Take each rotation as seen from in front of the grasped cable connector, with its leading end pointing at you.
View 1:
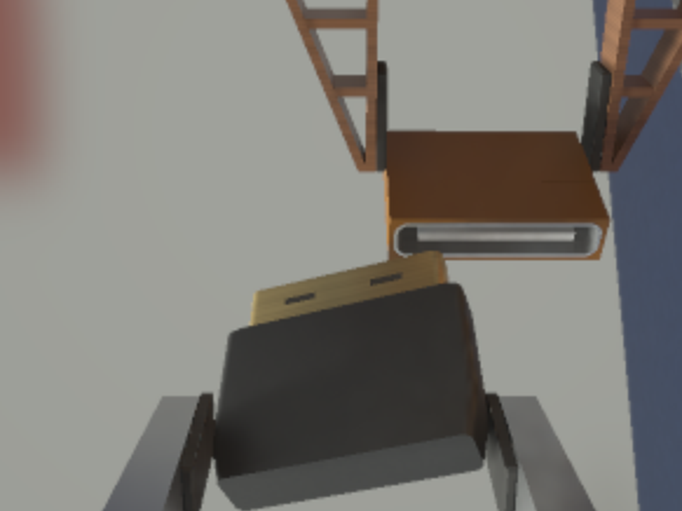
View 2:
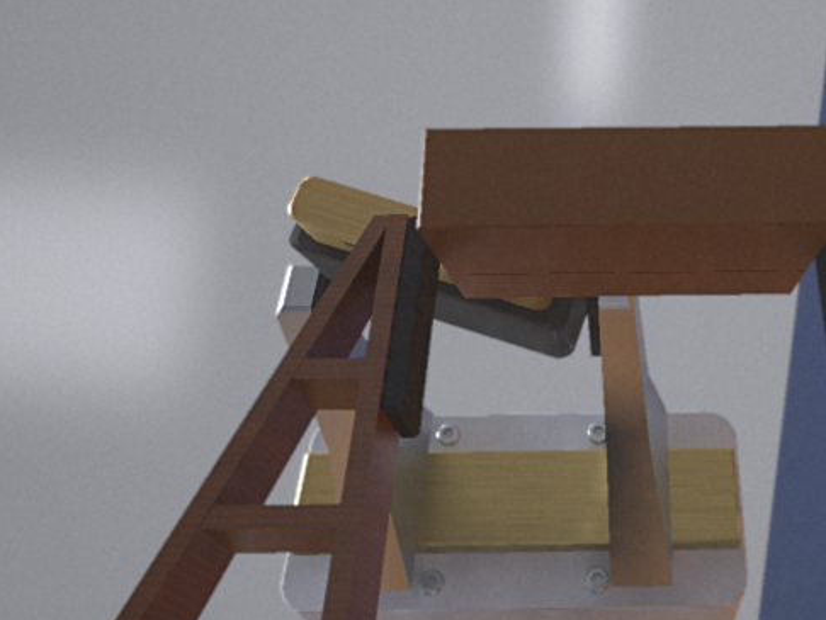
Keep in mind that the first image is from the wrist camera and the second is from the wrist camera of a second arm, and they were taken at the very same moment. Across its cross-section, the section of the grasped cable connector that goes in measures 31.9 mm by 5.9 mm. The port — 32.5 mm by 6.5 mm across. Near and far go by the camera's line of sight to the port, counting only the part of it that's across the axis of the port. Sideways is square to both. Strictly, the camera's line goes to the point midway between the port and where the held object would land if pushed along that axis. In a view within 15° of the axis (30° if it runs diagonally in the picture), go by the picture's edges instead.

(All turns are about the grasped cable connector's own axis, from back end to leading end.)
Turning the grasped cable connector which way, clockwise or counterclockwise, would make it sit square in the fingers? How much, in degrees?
counterclockwise, 18.3 degrees
